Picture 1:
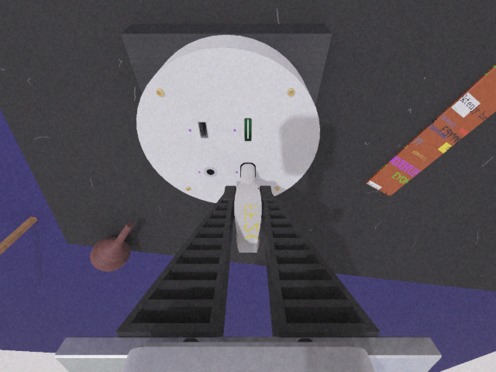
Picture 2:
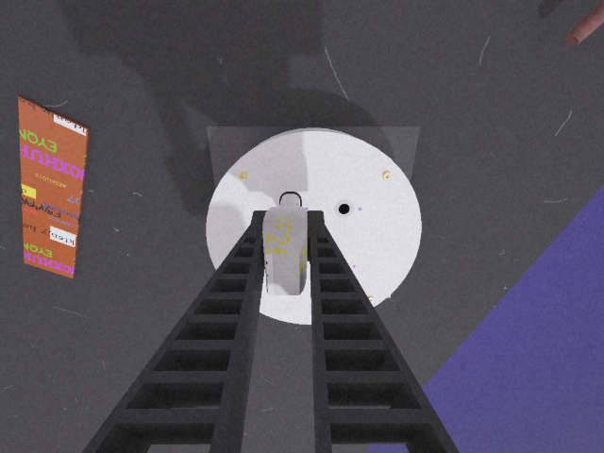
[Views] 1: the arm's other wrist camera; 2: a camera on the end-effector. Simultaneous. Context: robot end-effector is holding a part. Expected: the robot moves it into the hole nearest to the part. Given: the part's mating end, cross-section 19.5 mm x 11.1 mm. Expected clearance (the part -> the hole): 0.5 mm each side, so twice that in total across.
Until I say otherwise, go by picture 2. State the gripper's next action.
It's lined up and straight, so push it straight in.
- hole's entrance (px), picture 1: (247, 172)
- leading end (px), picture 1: (247, 172)
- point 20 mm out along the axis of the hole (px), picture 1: (247, 189)
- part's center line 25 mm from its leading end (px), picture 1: (247, 194)
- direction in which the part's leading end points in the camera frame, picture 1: [0.00, -0.72, 0.70]
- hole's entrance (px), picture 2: (290, 209)
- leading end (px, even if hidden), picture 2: (290, 209)
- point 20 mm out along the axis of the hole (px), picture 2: (289, 222)
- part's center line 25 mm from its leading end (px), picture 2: (288, 226)
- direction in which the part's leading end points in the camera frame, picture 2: [0.00, -0.41, 0.91]
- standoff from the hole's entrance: 0.02 cm
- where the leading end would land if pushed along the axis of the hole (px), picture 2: (290, 209)
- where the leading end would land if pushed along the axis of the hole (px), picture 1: (247, 172)
